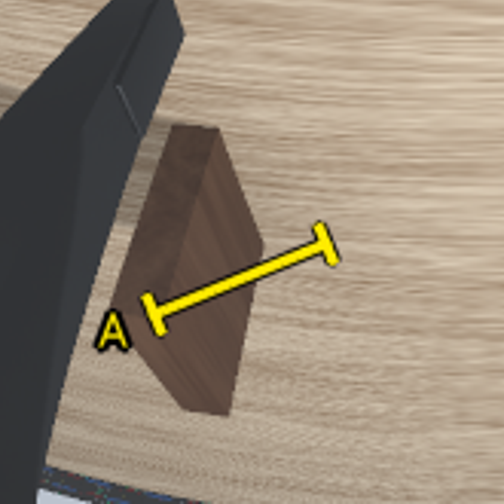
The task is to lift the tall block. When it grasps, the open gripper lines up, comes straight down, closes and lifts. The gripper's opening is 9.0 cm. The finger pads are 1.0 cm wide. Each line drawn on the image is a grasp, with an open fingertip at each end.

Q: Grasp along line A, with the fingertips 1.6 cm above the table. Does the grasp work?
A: No.
